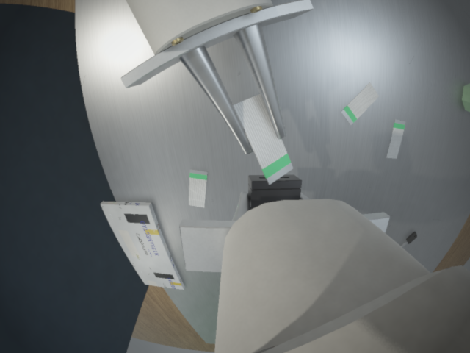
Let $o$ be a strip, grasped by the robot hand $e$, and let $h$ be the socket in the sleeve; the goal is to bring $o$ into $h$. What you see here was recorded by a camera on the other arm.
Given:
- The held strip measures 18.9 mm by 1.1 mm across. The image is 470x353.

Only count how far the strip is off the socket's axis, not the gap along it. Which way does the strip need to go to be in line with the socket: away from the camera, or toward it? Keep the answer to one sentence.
It needs to go away from the camera.
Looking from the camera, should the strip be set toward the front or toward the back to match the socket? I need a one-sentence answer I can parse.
It should be set toward the back.
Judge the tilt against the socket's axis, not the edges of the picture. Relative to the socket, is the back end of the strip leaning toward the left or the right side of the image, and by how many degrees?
Toward the left side, 24 degrees
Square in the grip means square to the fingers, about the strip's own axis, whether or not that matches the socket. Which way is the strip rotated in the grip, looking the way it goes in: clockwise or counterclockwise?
counterclockwise
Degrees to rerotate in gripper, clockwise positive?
+22°
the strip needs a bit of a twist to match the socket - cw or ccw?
cw
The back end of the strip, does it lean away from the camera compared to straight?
No
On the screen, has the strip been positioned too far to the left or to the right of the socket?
It has been positioned too far to the right.
